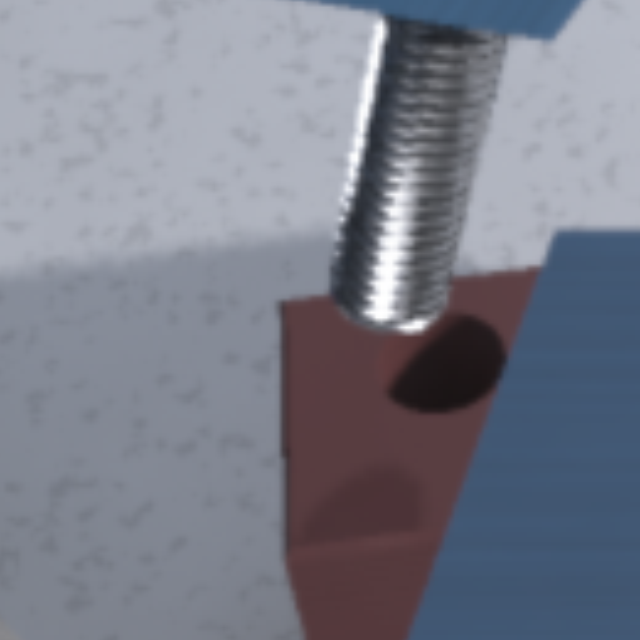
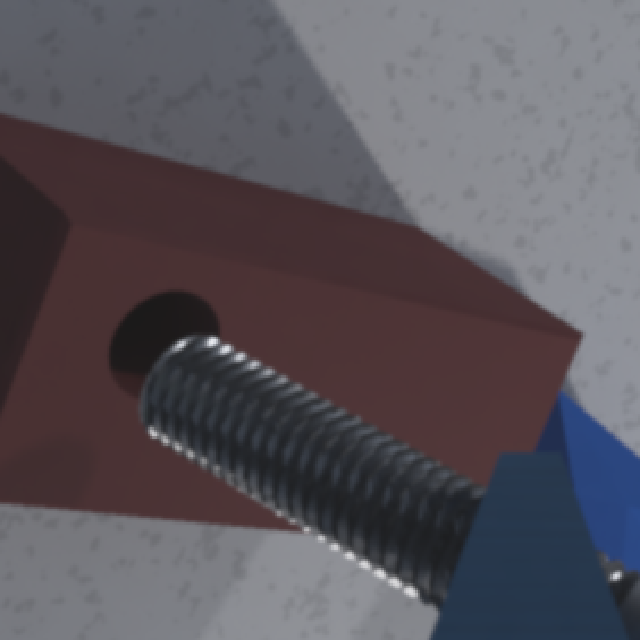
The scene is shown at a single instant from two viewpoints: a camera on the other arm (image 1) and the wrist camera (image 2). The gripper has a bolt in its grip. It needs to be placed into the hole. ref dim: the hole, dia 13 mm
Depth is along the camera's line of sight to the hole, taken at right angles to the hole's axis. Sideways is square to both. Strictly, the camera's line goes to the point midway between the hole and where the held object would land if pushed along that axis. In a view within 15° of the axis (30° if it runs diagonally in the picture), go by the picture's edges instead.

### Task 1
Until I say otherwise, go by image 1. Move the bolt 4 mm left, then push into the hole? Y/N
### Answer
No. That move goes the wrong way. Tilt the bolt's rear end 17 degrees left, pivoting on its tip. Shift the bolt 4 mm right. Then guide it straight in.
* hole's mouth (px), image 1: (441, 362)
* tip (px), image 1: (387, 292)
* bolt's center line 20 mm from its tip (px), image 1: (420, 139)
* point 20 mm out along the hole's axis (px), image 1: (415, 226)
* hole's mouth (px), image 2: (165, 346)
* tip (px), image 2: (181, 386)
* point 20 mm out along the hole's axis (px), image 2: (253, 427)
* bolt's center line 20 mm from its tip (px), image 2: (326, 470)
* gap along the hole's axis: 11 mm
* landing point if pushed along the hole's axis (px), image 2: (134, 341)
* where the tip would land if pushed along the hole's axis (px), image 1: (403, 367)
